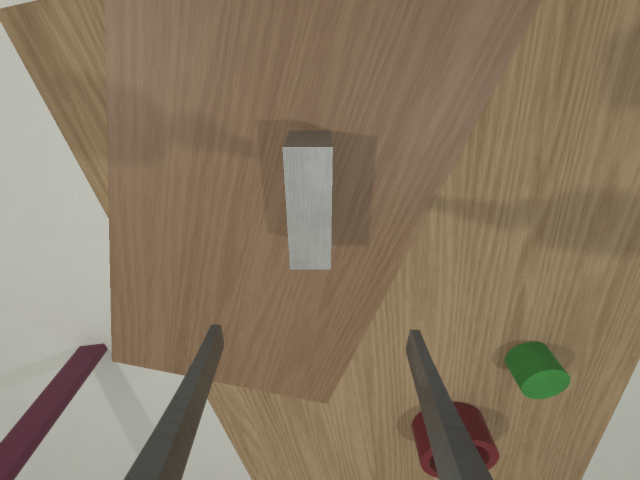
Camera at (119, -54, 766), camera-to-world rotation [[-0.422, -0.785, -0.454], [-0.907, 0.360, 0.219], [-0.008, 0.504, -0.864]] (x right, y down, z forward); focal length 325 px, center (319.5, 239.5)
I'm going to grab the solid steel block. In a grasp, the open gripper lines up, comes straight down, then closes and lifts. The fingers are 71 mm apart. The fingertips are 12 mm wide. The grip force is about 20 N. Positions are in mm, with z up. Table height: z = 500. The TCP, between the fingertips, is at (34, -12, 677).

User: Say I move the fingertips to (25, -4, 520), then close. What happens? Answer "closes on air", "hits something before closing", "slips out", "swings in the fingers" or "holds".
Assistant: holds

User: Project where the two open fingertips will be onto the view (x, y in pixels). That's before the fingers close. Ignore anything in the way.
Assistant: (271, 199) and (358, 201)
